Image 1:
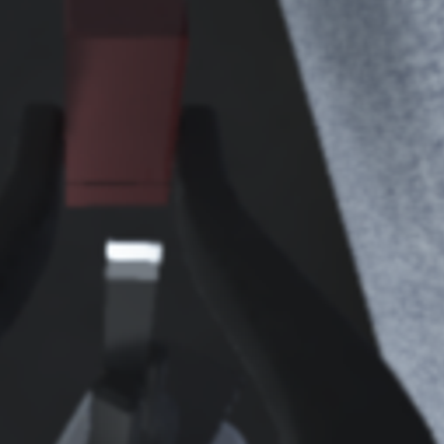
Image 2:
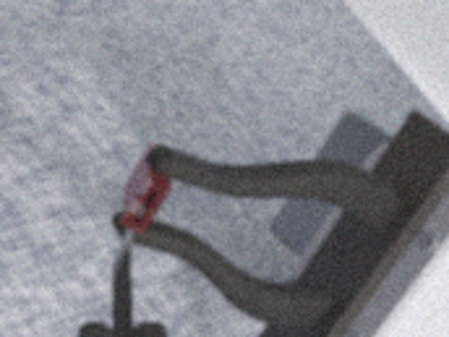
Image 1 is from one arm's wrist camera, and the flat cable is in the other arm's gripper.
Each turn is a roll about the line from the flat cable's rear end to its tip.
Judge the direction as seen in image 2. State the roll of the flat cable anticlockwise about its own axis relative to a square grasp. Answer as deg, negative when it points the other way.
-27
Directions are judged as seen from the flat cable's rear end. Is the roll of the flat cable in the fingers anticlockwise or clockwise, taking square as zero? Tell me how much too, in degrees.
Clockwise, 27 degrees
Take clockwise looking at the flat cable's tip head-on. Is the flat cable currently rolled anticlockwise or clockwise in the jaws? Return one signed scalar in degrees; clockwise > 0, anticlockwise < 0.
-27
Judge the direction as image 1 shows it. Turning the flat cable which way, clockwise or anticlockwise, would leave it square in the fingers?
Clockwise
